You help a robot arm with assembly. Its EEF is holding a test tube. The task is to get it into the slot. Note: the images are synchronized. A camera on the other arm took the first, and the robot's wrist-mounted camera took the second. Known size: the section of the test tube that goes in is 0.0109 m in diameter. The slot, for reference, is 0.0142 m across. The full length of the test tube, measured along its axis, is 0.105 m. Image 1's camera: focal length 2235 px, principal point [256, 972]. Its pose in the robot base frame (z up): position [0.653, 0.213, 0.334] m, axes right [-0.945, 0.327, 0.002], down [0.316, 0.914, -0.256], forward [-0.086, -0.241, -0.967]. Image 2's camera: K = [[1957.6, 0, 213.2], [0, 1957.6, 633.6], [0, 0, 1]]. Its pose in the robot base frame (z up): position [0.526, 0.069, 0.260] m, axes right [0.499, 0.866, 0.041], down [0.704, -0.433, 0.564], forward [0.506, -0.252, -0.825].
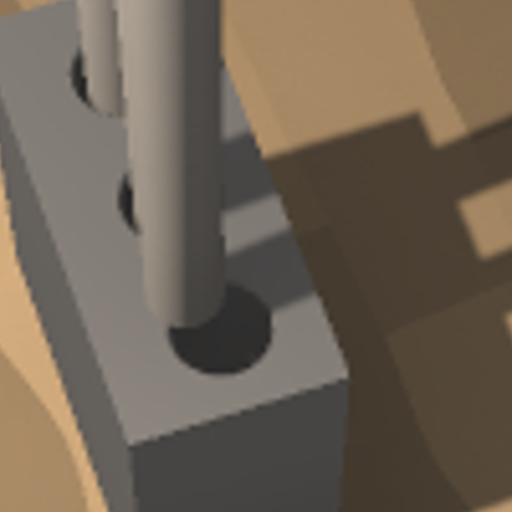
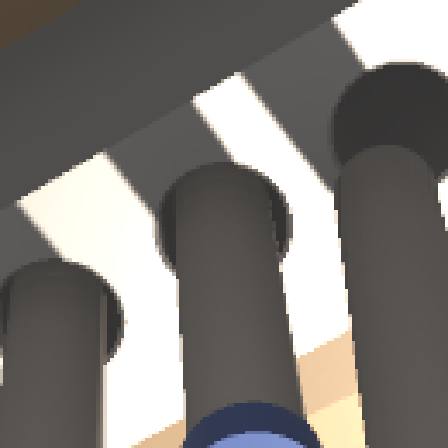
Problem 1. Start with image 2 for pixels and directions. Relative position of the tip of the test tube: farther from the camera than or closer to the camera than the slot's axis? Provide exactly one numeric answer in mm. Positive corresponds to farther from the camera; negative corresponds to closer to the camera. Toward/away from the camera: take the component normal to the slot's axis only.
4.5
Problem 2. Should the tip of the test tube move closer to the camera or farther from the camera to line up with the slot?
Closer
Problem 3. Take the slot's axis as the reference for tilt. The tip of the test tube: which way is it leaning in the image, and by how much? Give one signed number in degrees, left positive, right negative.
-2°
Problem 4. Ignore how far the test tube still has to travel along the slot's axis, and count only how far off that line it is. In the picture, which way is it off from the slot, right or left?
left
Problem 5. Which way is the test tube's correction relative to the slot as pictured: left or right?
Right
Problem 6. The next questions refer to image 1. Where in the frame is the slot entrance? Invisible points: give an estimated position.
[221, 326]
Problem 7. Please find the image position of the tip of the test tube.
[184, 297]
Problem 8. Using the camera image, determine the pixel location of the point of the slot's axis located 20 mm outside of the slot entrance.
[219, 243]
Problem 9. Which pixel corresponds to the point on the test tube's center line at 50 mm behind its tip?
[174, 43]
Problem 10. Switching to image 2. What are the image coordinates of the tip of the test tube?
[384, 190]
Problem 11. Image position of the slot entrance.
[399, 131]
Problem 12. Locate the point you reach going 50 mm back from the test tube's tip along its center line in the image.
[426, 413]
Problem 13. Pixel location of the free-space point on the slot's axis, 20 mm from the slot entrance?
[423, 203]
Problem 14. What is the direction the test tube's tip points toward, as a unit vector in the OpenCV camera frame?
[0.00, -0.57, 0.82]
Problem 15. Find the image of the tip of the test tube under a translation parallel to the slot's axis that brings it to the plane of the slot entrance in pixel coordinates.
[381, 179]
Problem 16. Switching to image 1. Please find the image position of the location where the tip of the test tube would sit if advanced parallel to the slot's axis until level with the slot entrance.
[185, 309]
